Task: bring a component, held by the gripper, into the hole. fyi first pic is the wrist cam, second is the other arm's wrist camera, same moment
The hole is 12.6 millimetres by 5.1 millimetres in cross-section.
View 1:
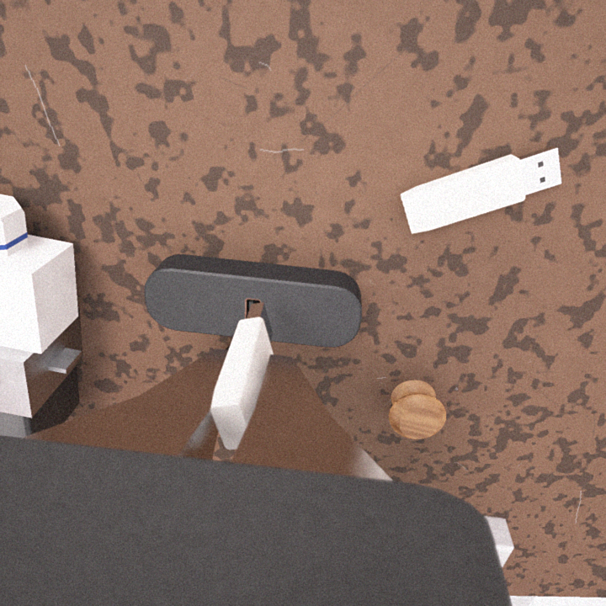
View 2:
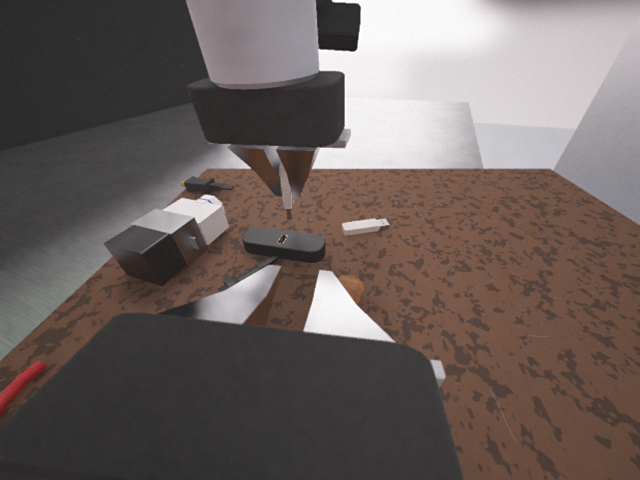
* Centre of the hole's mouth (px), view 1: (252, 314)
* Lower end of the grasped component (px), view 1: (262, 318)
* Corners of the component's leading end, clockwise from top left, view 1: (250, 303), (264, 301), (272, 332), (260, 334)
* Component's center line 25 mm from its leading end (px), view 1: (249, 363)
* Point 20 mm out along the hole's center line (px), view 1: (242, 343)
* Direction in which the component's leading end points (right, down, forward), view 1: [0.06, -0.47, 0.88]
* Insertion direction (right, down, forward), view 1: [0.07, -0.49, 0.87]
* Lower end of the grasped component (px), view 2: (290, 216)
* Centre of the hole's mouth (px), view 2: (282, 239)
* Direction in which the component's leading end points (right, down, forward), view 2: [0.01, 0.79, 0.61]
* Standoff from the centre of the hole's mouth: 19.9 mm
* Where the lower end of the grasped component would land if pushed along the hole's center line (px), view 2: (292, 233)
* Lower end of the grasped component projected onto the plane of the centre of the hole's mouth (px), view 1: (270, 290)
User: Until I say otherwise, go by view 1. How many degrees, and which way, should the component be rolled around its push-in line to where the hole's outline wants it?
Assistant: 17° clockwise.
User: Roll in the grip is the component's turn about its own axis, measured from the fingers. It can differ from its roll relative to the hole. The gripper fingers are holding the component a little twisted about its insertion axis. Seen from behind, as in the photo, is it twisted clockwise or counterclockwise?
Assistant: Counterclockwise
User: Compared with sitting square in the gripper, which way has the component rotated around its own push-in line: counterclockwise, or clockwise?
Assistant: It has rotated counterclockwise, by 16 degrees.
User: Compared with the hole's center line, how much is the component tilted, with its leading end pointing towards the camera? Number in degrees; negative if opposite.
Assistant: -1
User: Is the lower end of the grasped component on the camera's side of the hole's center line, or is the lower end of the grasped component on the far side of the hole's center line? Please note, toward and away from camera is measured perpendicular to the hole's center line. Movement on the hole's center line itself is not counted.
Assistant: Camera's side
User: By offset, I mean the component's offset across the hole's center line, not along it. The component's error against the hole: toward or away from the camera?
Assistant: Toward
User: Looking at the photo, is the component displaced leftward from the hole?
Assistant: No
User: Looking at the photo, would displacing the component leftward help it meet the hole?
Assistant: Yes
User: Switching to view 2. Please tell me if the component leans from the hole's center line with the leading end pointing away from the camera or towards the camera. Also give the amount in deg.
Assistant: 1 degree towards
